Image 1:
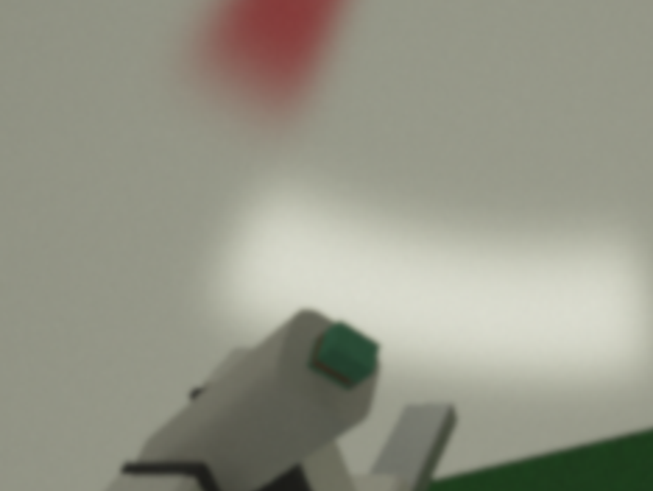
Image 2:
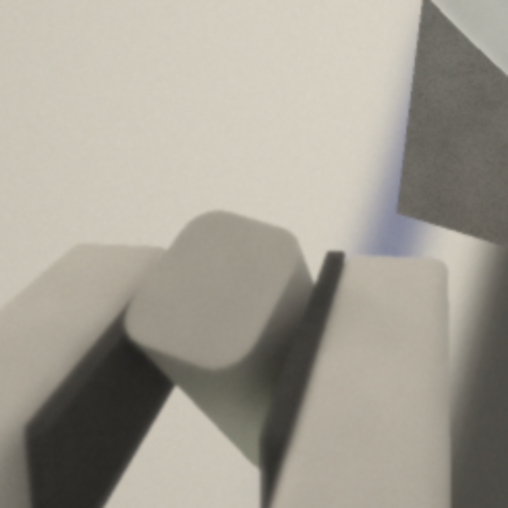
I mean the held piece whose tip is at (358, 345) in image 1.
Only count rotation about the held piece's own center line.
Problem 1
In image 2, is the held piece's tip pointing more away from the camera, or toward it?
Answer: away
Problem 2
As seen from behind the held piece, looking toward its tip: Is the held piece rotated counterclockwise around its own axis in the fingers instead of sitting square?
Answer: no
